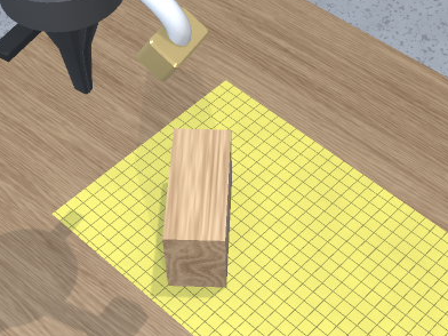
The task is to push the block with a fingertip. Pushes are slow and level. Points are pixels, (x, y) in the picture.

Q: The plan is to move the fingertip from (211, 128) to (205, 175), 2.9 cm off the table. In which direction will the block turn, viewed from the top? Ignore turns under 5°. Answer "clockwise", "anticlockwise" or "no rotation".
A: no rotation
